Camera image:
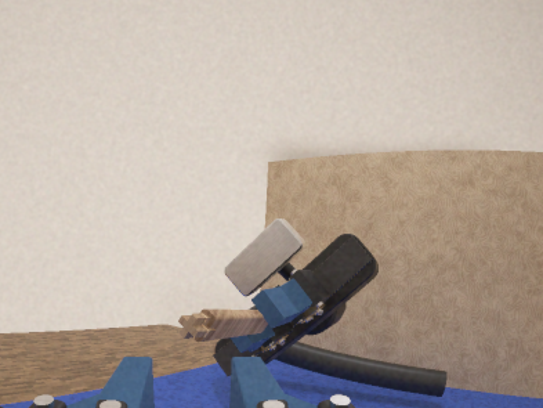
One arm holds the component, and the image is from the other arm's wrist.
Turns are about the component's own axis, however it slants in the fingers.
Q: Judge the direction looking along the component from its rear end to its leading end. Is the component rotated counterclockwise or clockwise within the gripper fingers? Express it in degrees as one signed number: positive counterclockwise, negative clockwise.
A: -16.3
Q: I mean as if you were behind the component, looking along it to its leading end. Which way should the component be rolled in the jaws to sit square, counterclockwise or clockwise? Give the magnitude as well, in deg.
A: 16.3° counterclockwise
